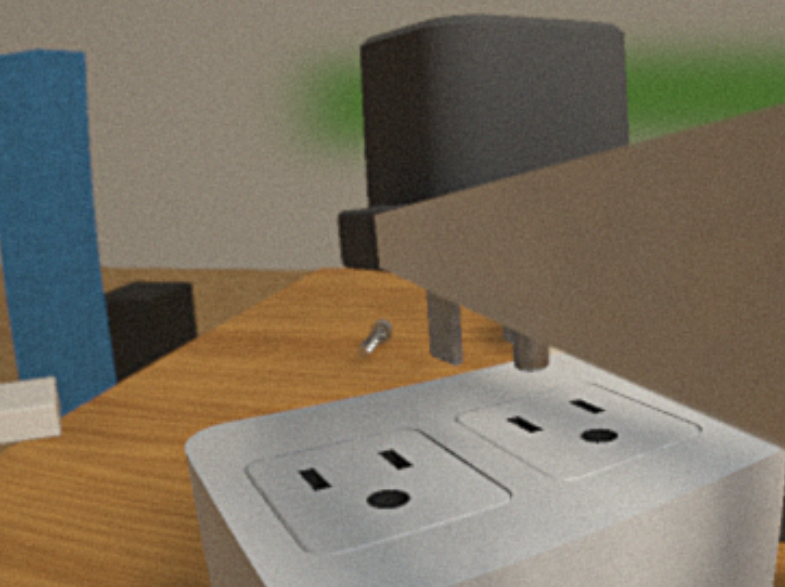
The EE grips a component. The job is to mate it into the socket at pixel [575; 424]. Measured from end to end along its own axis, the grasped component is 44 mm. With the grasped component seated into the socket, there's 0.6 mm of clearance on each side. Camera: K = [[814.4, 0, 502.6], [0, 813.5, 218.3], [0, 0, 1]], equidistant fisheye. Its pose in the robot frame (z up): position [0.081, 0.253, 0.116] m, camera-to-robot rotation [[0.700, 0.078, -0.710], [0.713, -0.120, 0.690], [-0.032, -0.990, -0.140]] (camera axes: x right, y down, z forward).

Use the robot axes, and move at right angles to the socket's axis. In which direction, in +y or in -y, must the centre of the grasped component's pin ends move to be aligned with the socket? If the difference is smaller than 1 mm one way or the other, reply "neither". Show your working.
Move right ≈ 10.1 mm, along [0.73, 0.68, 0.00]
Move away from the camera ≈ 13.7 mm, along [-0.68, 0.73, 0.00]
y: 10.1 × 0.68 + 13.7 × 0.73 = 16.9 mm
Answer: +y

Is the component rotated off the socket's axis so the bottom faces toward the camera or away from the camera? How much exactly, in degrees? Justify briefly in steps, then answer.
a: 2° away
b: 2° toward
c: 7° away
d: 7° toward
If it were straight, the component would be seen about 72° from end-on
It's seen about 74° from end-on
Its upper end leans 74 - 72 = 2° away from the camera, so its bottom points toward the camera
Answer: b

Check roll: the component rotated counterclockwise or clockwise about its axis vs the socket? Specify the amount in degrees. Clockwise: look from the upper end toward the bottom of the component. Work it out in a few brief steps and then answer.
Across its bottom, its midline runs from [462, 369] to [546, 349]
Matched to the socket, that would run from [460, 369] to [547, 350]
So it's rolled about 3° counterclockwise
Answer: 3° counterclockwise

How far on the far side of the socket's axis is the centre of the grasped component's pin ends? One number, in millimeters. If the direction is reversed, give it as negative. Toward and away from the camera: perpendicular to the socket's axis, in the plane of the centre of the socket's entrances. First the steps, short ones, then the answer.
Bottom at [505, 359], socket at [575, 424]
Gap along the axis ≈ 15.6 mm
Pushed straight in, it lands at [509, 462]
Its miss has a component of 36.4 px toward the camera
Scale that way ≈ 2.66 px/mm
Offset = 36.4 / 2.66 = 13.7 mm
Answer: -13.7

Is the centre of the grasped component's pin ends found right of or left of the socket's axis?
Left

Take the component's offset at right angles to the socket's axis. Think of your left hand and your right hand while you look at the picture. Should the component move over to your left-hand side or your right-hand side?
It should move over to the right-hand side.

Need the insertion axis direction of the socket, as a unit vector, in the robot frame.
[0.00, 0.00, -1.00]

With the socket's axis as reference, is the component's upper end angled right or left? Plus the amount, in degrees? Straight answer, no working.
1° left

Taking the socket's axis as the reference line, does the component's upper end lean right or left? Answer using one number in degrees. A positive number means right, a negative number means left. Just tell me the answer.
-1

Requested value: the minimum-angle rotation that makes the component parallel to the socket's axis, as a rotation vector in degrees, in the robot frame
[1, 2, 0]

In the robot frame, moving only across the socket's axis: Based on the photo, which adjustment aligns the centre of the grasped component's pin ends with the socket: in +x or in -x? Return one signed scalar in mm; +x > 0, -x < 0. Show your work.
Move right ≈ 10.1 mm, along [0.73, 0.68, 0.00]
Move away from the camera ≈ 13.7 mm, along [-0.68, 0.73, 0.00]
x: 10.1 × 0.73 + 13.7 × -0.68 = -1.9 mm
Answer: -1.9

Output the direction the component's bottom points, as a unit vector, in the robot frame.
[0.04, -0.02, -1.00]
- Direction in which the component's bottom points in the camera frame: [0.05, 0.99, 0.10]
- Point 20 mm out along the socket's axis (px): [574, 302]
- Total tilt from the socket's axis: 2°
